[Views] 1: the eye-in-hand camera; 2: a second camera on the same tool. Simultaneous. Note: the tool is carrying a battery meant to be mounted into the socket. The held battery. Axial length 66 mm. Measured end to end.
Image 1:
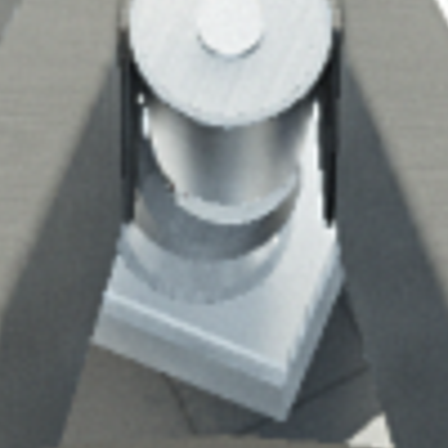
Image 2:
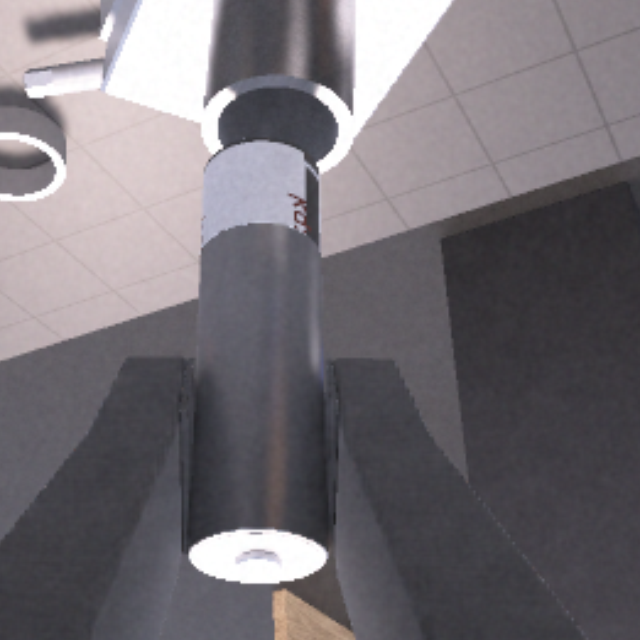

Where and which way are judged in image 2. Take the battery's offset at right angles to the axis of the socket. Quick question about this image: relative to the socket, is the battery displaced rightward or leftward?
It's displaced leftward.

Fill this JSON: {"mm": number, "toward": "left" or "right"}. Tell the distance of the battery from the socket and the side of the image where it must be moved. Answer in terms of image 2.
{"mm": 2, "toward": "right"}

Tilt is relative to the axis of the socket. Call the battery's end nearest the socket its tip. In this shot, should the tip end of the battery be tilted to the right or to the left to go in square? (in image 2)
It should be tilted to the right.

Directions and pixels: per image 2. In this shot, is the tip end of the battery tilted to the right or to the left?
It's tilted to the left.
